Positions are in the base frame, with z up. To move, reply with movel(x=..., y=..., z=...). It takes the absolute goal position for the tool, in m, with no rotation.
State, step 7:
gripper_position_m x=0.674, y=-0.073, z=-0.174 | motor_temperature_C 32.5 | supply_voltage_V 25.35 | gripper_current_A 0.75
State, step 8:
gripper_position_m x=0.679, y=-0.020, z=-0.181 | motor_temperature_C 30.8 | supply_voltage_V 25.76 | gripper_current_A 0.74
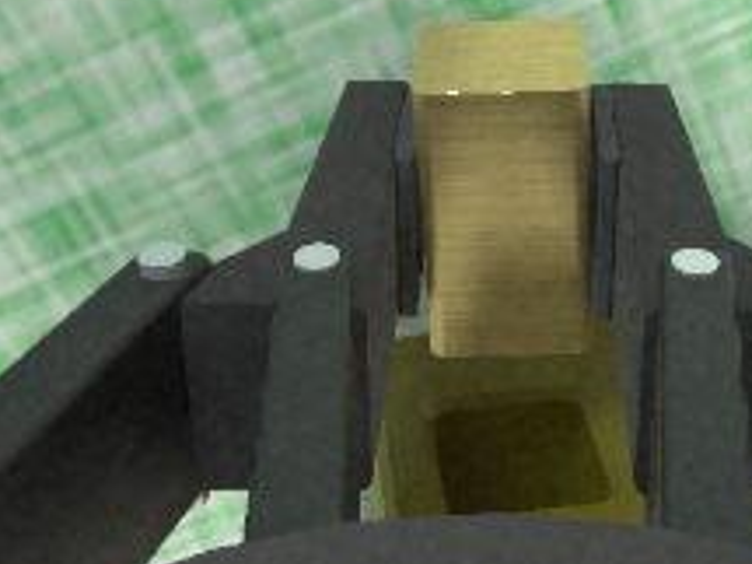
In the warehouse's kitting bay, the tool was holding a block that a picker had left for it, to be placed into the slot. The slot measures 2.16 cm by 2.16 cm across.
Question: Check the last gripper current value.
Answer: 0.74 A
